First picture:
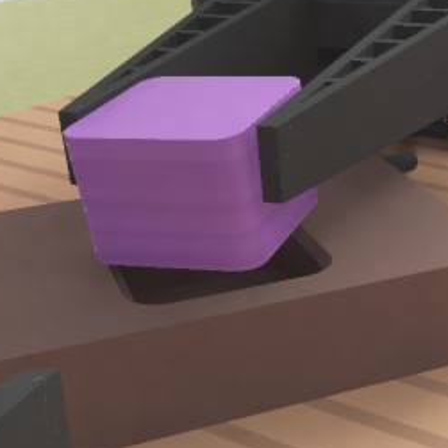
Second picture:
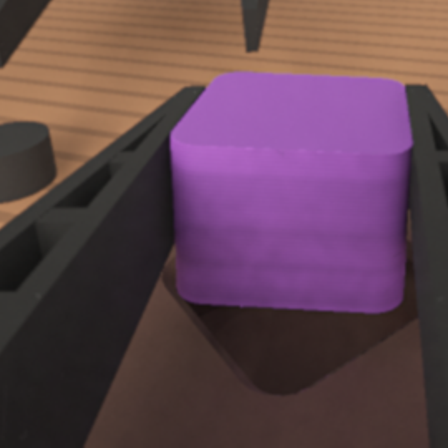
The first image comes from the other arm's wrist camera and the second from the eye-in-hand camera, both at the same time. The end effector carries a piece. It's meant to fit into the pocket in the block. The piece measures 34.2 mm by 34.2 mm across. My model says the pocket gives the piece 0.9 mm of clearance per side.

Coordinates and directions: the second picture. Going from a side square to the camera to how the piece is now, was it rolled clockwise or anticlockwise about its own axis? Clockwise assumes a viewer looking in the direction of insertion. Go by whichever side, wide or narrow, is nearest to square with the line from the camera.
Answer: Clockwise

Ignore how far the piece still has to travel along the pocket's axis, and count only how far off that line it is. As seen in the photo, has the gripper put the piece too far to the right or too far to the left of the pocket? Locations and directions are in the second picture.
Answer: It has put it too far to the left.

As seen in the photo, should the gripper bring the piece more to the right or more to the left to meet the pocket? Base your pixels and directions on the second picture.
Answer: It should bring it more to the right.

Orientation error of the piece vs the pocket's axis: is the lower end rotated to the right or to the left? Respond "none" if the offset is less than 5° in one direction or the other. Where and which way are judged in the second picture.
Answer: none

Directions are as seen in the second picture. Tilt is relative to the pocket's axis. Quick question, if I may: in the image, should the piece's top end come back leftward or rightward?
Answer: It should come back 4° leftward.

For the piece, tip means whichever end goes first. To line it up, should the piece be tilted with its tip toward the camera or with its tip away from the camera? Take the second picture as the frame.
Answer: Tilt it 4° with its tip away from the camera.

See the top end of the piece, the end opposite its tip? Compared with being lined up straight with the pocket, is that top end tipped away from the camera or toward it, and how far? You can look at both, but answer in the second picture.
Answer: Away from the camera, 4 degrees.

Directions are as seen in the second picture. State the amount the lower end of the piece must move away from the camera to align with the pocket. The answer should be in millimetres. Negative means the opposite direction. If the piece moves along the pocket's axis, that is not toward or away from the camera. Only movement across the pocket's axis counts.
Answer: -1.1

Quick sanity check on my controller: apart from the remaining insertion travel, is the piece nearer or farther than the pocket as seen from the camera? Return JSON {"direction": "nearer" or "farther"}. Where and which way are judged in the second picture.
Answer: {"direction": "farther"}
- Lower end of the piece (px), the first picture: (211, 227)
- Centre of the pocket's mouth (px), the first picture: (213, 250)
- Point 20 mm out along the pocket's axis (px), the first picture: (201, 153)
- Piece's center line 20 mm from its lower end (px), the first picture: (191, 129)
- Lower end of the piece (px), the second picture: (299, 243)
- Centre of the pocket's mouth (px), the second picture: (305, 274)
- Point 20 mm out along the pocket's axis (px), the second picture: (299, 170)
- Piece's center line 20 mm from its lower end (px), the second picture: (301, 133)
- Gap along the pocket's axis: 5.5 mm
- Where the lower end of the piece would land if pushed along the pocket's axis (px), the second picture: (301, 270)
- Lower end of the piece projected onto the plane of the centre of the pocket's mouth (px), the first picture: (214, 252)

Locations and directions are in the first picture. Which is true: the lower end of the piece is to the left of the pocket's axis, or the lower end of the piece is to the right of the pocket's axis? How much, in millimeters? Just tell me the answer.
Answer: Right, 0.3 mm
